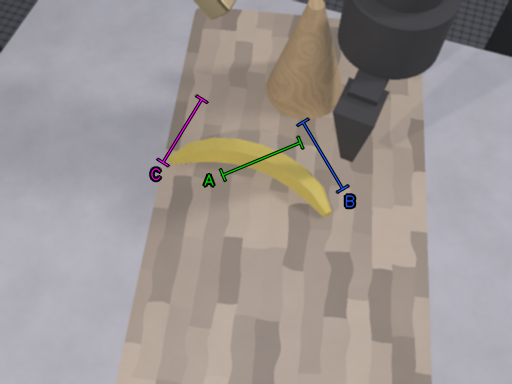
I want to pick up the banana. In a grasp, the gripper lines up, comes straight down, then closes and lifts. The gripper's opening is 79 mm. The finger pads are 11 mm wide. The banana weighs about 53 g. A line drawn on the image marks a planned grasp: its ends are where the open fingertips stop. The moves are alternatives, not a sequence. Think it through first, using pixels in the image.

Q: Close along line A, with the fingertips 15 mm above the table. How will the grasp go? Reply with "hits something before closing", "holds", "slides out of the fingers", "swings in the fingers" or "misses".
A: Open fingertips: [222, 174] and [300, 142]
Way in: clear.
The fingers overlap it by 8 mm from their tips.
They meet a corner or a slope.
That's too steep for friction to hold.
Answer: slides out of the fingers

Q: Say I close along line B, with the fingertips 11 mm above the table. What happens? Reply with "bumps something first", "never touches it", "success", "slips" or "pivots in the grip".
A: Open fingertips: [302, 122] and [342, 188]
Way in: clear.
Between the pads: nothing. They close 10 mm to the side of it.
Answer: never touches it
